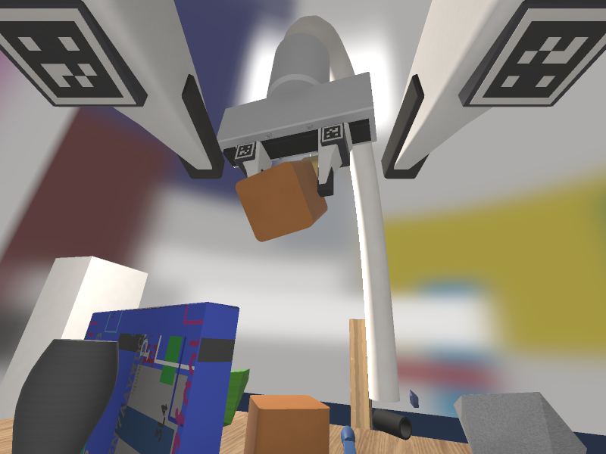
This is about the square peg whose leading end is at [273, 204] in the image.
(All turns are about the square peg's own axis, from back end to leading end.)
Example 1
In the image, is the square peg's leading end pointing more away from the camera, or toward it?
toward
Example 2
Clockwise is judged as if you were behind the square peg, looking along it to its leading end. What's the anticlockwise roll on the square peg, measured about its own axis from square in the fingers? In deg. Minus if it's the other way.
-12
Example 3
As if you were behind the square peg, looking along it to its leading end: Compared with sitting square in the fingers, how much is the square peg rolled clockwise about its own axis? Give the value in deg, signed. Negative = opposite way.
+12
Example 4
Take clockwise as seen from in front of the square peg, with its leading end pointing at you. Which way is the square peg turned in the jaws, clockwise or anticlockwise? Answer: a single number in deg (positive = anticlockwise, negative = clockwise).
+12
